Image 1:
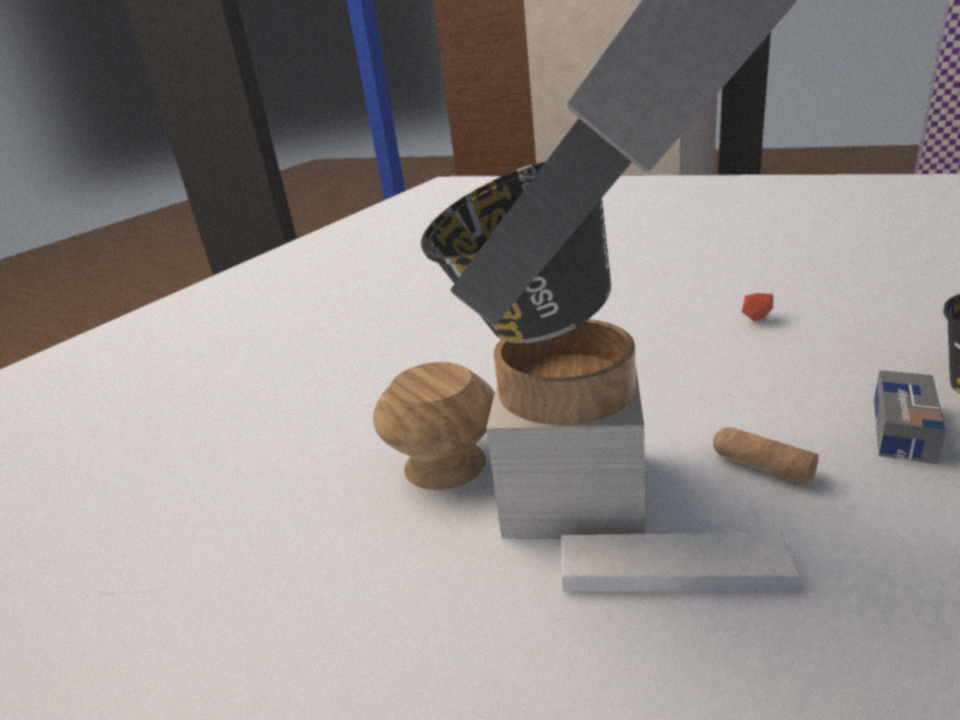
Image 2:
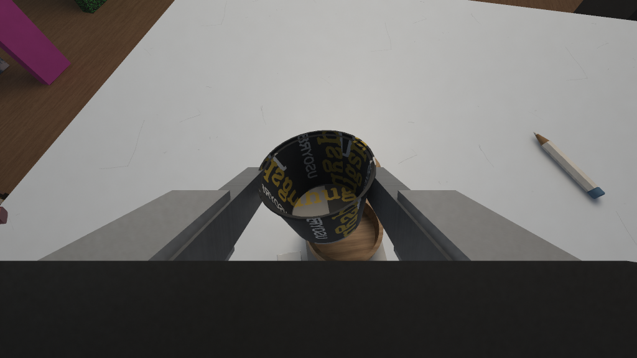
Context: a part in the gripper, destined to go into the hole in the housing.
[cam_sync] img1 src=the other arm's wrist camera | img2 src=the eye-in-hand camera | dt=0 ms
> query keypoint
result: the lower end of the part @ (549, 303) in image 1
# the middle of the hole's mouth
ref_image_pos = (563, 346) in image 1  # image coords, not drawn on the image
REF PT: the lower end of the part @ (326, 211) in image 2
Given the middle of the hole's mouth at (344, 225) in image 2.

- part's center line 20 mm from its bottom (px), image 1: (528, 253)
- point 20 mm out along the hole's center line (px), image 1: (559, 297)
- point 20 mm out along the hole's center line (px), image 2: (347, 215)
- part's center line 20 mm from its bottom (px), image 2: (320, 190)
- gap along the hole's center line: 22.9 mm
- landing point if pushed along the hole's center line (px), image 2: (325, 224)
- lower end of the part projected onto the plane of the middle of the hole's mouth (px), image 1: (554, 363)
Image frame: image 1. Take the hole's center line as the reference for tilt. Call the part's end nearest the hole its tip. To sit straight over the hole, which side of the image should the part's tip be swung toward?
Left
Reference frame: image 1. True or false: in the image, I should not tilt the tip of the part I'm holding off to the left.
False
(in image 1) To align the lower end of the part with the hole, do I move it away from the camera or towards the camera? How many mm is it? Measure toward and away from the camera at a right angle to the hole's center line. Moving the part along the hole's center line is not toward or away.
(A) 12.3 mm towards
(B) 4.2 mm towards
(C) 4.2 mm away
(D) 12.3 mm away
D
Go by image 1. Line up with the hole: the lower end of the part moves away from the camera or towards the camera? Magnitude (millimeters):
12.3 mm away
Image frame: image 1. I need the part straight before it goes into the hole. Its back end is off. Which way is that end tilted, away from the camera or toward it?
Toward the camera.
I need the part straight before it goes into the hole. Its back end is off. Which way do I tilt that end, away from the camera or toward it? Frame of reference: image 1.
Away from the camera.
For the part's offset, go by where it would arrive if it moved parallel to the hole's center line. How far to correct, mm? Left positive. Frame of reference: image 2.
-12.8 mm
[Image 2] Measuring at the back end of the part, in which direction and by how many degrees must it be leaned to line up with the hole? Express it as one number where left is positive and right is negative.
-12°
